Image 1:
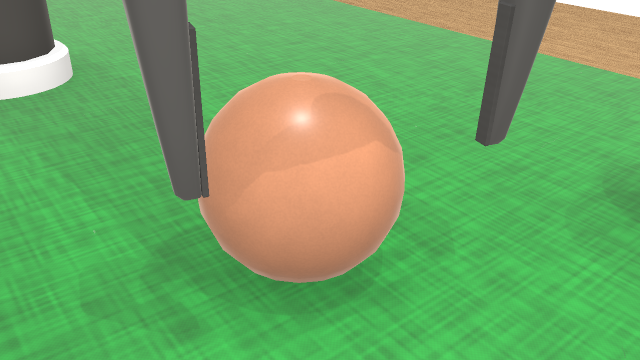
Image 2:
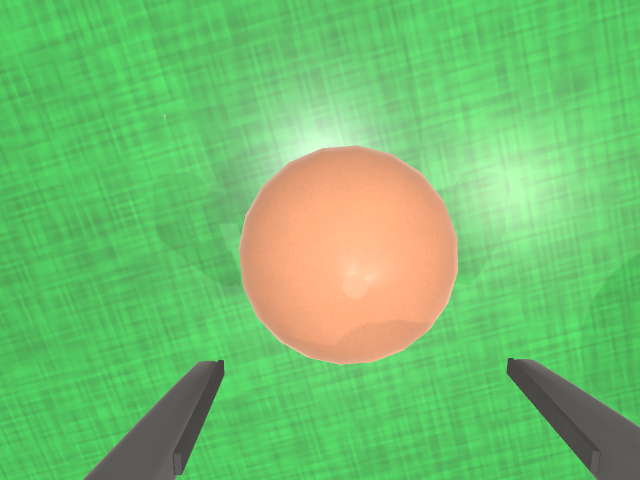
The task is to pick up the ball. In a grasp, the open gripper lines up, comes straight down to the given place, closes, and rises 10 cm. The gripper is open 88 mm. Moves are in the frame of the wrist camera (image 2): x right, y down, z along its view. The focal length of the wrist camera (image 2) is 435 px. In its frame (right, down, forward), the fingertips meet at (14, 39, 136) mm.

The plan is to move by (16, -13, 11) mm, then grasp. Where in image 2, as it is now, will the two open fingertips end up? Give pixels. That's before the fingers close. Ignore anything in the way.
(279, 318) and (540, 316)

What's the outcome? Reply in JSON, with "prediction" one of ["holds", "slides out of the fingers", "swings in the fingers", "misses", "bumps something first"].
{"prediction": "bumps something first"}

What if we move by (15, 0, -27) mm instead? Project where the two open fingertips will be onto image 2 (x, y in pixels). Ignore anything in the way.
(261, 398) and (613, 396)

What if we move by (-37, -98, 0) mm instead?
(106, 54) and (388, 52)
